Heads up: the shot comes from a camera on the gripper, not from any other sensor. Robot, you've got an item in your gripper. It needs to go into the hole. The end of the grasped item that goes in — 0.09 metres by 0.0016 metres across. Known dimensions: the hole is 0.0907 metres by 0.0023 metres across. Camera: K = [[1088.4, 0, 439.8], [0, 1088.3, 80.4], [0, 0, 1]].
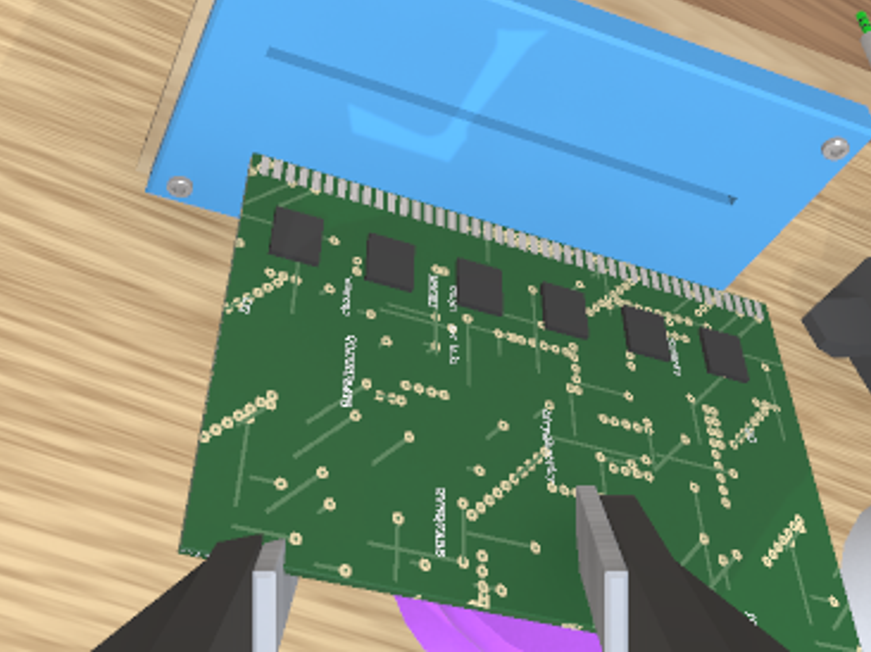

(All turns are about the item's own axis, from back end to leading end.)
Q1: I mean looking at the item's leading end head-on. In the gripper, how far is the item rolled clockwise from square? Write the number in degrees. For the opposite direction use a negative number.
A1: -24
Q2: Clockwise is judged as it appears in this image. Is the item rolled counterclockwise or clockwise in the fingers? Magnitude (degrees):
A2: 24° clockwise
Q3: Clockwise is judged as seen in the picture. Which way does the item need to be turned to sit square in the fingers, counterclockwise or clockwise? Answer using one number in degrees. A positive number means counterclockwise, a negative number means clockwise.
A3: 24
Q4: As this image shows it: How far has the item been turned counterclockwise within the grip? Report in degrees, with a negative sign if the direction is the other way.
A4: -24
